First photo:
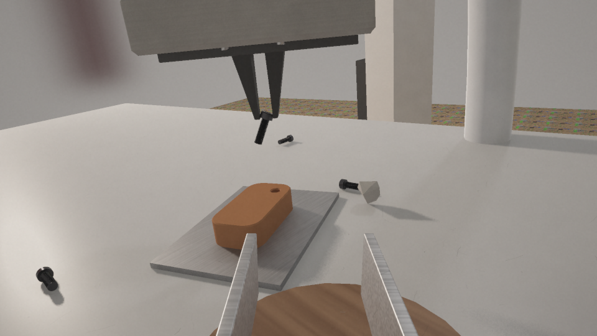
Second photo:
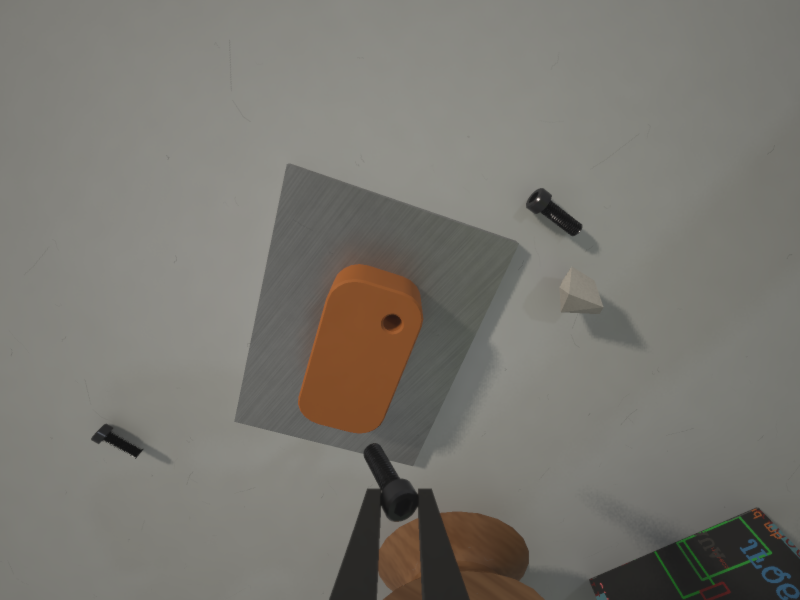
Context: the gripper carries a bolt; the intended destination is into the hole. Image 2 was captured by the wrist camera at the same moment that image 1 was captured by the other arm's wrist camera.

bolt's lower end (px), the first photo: (258, 143)
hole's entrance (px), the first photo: (275, 190)
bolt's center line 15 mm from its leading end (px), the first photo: (264, 123)
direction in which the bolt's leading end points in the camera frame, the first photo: [-0.32, 0.92, 0.22]
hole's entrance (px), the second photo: (392, 324)
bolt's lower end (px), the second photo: (372, 451)
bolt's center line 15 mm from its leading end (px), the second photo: (391, 485)
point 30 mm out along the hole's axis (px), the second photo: (390, 367)
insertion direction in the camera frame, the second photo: [0.00, -0.40, 0.92]
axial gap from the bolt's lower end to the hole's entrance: 45.5 mm
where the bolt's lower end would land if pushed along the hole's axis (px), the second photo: (379, 365)
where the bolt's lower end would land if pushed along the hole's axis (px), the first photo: (265, 201)
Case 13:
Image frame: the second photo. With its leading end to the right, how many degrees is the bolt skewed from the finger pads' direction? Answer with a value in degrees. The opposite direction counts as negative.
-24
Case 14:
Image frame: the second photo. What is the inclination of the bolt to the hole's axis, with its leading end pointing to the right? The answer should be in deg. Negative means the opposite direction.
-23
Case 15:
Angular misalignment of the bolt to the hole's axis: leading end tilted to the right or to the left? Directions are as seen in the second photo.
left
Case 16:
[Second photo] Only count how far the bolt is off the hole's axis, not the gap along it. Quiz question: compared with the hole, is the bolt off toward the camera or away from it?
Away from it
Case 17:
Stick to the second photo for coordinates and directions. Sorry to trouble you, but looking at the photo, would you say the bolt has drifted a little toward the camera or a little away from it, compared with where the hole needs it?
away
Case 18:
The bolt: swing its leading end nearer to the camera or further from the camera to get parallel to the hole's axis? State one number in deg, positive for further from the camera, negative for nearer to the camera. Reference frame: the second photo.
-10
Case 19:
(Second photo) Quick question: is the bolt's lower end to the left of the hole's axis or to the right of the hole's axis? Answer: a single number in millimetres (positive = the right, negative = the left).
-4.1
